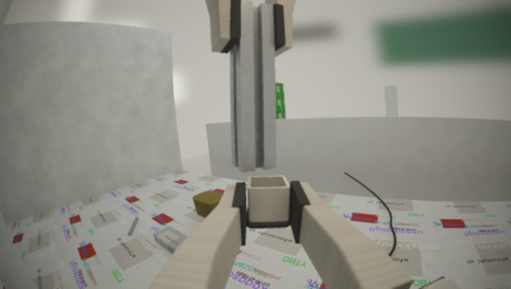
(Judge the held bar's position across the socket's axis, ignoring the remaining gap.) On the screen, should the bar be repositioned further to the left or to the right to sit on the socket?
It should be repositioned further to the right.
